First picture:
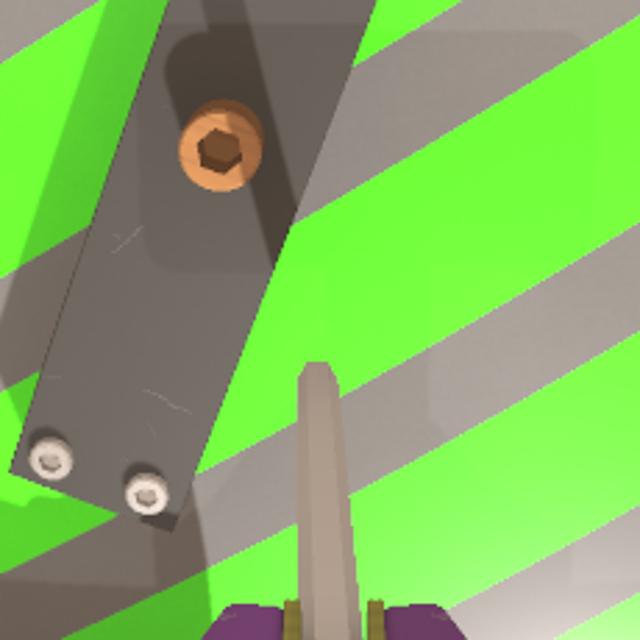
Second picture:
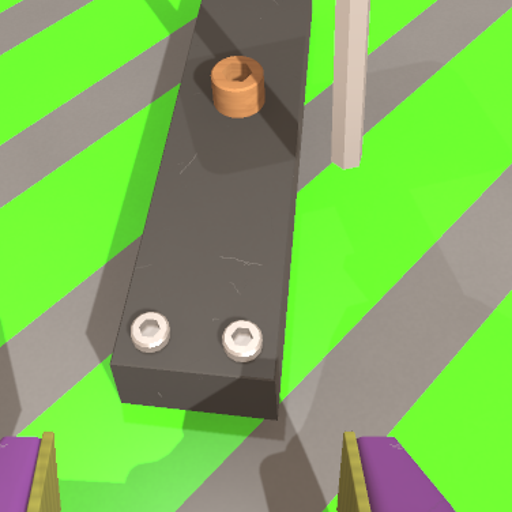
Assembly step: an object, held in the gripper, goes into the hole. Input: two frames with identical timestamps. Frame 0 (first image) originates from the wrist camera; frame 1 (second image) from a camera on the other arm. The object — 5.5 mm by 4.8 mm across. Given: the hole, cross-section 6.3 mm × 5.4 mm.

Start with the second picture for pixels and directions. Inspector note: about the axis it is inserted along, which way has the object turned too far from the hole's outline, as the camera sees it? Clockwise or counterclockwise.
counterclockwise

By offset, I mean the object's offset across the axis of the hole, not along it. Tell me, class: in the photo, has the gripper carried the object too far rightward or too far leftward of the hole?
It has carried it too far rightward.

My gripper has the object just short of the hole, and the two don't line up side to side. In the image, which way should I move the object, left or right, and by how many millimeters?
Left, 19.6 mm

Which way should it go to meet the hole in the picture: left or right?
Left

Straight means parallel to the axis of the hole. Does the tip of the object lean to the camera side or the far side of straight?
It leans to the camera side, by 3°.

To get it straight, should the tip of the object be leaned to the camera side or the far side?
Lean it 3° to the far side.

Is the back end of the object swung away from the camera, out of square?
Yes

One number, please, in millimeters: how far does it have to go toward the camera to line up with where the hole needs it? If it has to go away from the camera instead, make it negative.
-25.9 mm

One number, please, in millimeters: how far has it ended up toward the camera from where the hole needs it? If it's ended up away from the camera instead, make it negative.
+25.9 mm
